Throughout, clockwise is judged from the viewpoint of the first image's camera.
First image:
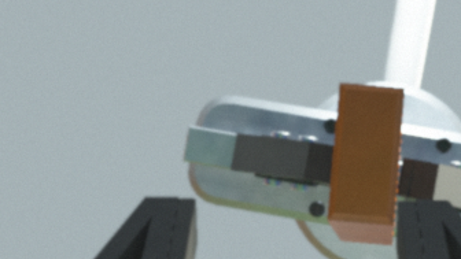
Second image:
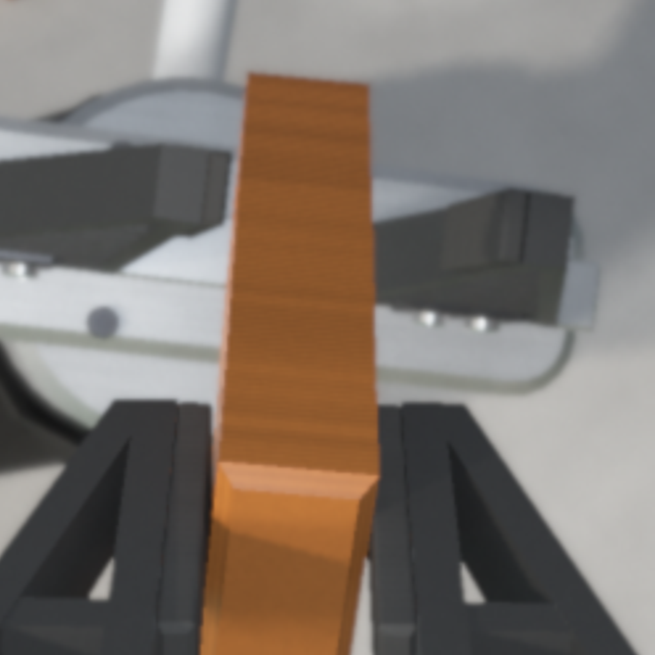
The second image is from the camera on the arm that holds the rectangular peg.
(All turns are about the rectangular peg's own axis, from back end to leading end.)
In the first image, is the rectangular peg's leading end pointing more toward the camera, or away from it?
Toward
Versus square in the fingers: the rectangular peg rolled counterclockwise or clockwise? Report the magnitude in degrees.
Counterclockwise, 5 deg
